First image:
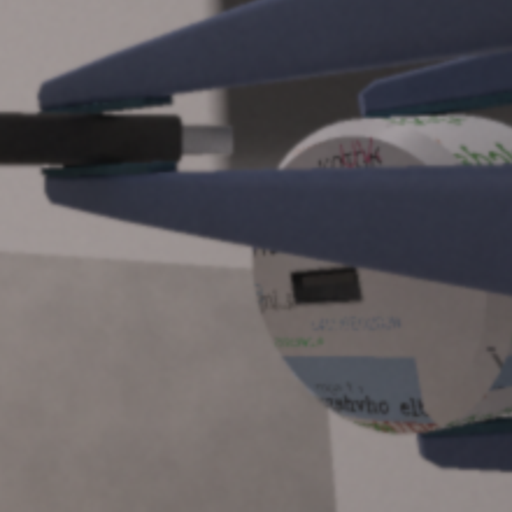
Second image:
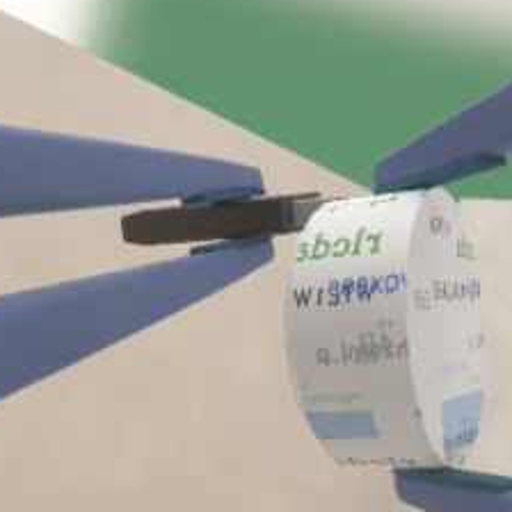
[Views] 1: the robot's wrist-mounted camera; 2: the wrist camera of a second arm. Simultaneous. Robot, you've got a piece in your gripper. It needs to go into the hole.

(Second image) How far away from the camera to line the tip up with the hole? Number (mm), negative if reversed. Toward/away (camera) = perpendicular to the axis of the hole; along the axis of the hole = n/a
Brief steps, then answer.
The second image: tip at (364, 206), hole at (347, 340)
The first image: tip at (207, 141), hole at (324, 286)
Let g be the gap along the axis, d the offset away from the second image's camera, and s the offset downward in the second image
s ≈ -23.3 mm
In the second image it looks -4.8 mm out along the axis: 0.93 g - 0.37 d - 0.03 s = -4.8
In the first image it looks 13.0 mm out along the axis: 0.7 g + 0.71 d + 0.08 s = 13.0
Solving: g = 1.7 mm, d = 19.2 mm
Answer: -19.2
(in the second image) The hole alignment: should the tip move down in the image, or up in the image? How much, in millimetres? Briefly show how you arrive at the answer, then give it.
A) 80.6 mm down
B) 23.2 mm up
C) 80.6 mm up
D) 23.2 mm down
Tip at (364, 206), hole at (347, 340)
Gap along the axis ≈ 1.7 mm
Pushed straight in, it lands at (373, 205)
Its miss has a component of 131.8 px up in the image
Scale that way ≈ 5.67 px/mm
Offset = 131.8 / 5.67 = 23.2 mm
Answer: D
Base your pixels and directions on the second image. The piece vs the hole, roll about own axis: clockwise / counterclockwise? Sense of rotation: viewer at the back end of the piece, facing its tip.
Clockwise
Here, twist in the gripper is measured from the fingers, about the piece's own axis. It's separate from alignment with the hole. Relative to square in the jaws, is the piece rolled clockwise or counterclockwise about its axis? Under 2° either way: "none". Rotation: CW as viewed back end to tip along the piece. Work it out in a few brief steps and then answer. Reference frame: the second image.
Across its tip, its midline runs from (363, 194) to (365, 218)
Square in the fingers, that would run from (363, 194) to (365, 218)
So it's rolled about 0°
Answer: none
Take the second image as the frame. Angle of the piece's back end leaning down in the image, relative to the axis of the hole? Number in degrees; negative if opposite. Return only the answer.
-2
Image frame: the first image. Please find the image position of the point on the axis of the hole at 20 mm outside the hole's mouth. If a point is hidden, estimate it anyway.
(211, 300)
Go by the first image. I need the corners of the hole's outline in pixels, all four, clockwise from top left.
(290, 272), (356, 265), (362, 301), (295, 304)
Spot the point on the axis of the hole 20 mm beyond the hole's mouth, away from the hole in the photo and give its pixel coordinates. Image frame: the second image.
(242, 347)
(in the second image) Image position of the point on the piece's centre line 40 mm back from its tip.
(179, 223)
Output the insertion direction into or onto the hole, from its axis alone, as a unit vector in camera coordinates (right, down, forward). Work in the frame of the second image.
[0.88, -0.05, -0.47]
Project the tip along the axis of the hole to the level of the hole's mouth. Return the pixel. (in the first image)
(216, 140)
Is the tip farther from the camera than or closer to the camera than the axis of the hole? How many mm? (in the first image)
Farther, 19.3 mm
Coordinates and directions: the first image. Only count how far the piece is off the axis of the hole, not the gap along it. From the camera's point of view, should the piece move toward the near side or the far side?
Toward the near side.
